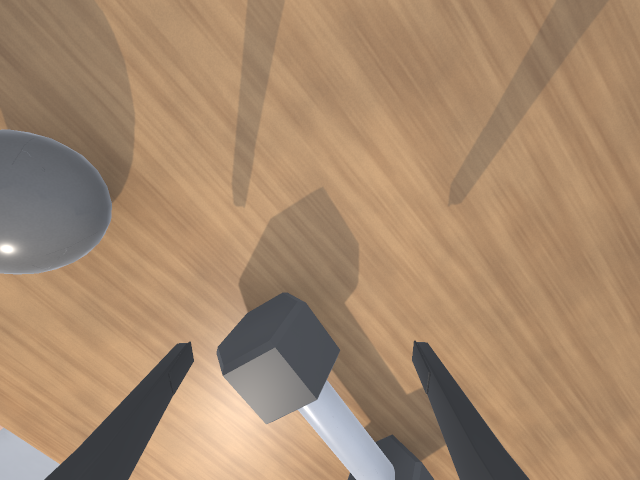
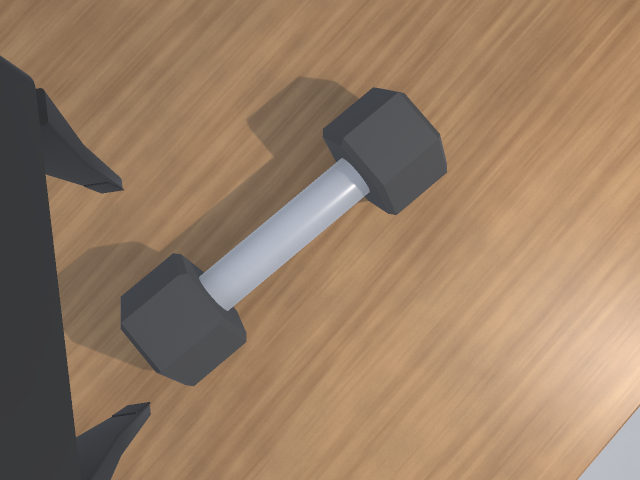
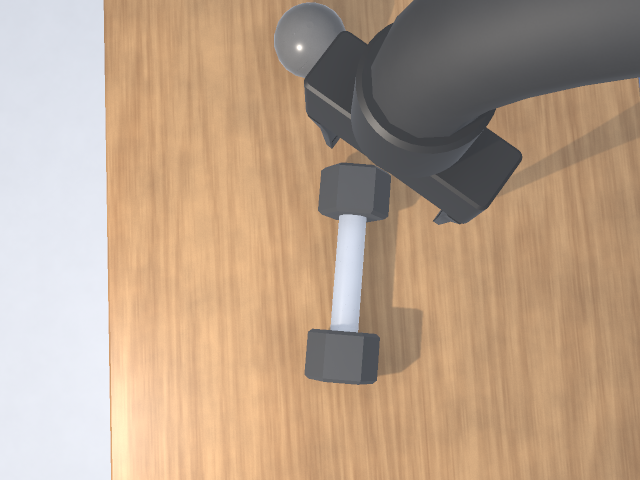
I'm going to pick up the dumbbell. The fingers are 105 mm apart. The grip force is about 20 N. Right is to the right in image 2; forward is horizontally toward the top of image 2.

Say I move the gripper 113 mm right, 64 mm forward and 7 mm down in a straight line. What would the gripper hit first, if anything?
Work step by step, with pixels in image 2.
Path of the gripper's tip: [125, 296] to [352, 169]
Height above the table: 52 mm to 46 mm
Nothing is in the way.
Answer: Nothing
